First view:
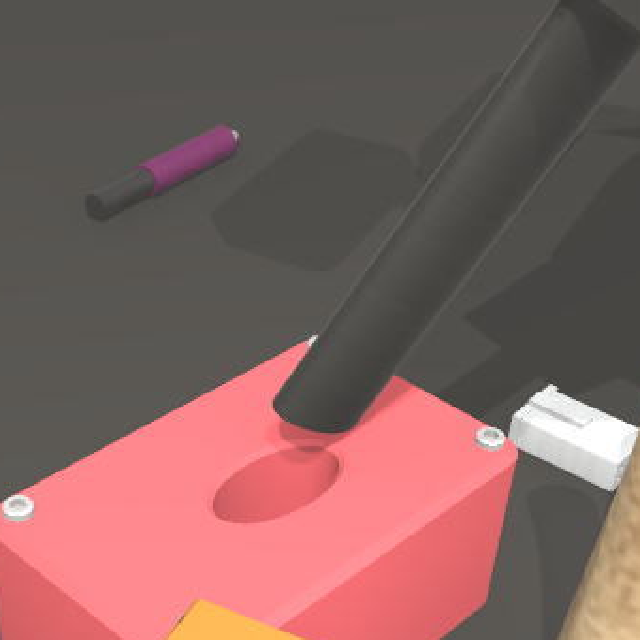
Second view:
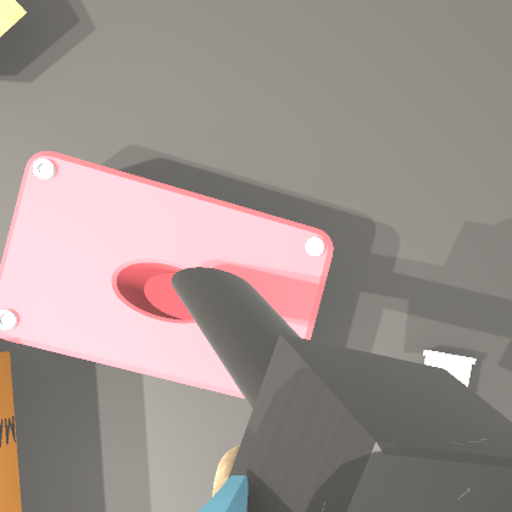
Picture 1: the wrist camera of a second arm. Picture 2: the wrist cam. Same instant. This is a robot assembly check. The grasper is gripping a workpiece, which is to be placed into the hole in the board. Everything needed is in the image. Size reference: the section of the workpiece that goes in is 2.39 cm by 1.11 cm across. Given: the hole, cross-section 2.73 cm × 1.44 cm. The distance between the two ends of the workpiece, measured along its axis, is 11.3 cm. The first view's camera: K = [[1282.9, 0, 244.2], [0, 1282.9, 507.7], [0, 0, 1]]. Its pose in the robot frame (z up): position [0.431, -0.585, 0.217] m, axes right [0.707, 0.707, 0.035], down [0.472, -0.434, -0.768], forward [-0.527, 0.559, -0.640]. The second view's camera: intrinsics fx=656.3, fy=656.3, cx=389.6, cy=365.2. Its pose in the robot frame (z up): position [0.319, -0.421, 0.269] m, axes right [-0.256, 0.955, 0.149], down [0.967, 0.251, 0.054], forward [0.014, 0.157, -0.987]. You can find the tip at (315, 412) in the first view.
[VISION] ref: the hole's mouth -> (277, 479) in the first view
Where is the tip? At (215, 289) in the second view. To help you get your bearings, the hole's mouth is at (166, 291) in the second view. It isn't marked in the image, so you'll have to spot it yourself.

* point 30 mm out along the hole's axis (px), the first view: (287, 328)
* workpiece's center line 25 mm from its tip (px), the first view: (398, 299)
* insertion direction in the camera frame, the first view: [-0.04, 0.77, 0.64]
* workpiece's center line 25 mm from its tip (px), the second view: (243, 323)
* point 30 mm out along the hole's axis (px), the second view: (141, 283)
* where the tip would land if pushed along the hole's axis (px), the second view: (217, 290)
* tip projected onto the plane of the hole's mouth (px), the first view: (313, 438)

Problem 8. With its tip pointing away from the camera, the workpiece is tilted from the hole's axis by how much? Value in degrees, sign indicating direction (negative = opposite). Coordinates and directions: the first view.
-10

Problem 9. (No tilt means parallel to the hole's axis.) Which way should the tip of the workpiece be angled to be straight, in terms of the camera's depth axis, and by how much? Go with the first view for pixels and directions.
Away from the camera, 10°

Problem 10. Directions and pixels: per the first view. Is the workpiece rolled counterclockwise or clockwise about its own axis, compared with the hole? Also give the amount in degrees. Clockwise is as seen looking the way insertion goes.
1 degree clockwise

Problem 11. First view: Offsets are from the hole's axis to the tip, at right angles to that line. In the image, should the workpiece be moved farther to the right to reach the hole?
No

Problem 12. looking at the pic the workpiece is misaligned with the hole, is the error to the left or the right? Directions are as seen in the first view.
to the right

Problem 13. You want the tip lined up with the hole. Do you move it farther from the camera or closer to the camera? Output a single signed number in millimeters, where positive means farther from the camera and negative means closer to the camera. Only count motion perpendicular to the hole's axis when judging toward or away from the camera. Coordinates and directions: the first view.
-13

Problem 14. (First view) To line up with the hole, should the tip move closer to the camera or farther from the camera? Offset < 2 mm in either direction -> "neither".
closer

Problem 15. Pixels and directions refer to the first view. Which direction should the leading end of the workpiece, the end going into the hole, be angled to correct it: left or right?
right

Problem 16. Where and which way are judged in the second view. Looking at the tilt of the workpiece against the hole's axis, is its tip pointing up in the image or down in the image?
up

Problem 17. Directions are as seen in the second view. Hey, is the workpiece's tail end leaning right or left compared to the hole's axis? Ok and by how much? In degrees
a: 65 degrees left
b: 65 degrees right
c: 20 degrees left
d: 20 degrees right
d

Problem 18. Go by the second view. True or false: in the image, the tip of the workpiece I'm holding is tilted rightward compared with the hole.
False
